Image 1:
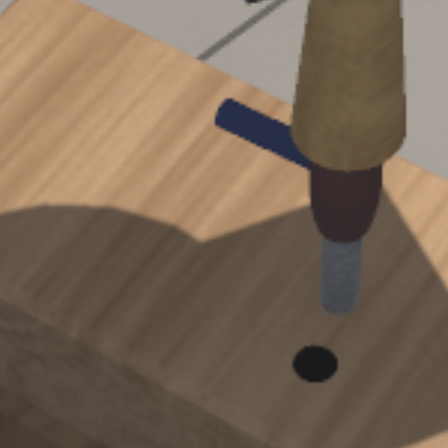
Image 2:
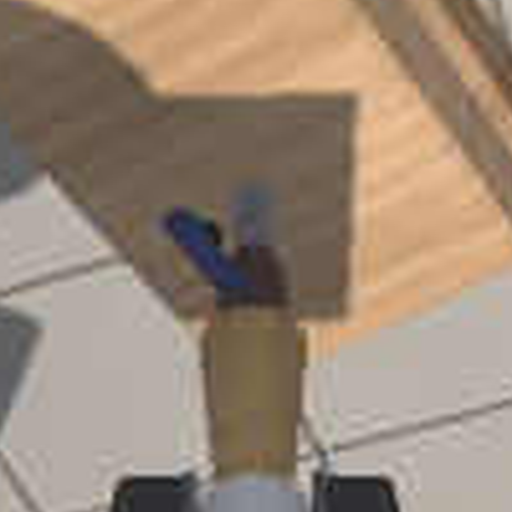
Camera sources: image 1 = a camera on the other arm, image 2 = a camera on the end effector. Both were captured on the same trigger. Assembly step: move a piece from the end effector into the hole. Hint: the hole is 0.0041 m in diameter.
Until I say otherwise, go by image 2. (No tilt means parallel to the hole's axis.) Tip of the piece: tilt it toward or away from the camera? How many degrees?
Toward, 2°
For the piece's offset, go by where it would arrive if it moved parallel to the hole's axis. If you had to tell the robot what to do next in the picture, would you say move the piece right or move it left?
I'd say move it left.
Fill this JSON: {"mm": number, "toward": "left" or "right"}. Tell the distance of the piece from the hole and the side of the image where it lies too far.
{"mm": 4.8, "toward": "right"}
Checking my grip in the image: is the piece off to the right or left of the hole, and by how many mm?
Right, 4.8 mm
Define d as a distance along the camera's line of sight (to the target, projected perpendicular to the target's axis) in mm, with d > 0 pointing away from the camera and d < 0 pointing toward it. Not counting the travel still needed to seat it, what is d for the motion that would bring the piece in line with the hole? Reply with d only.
5.5
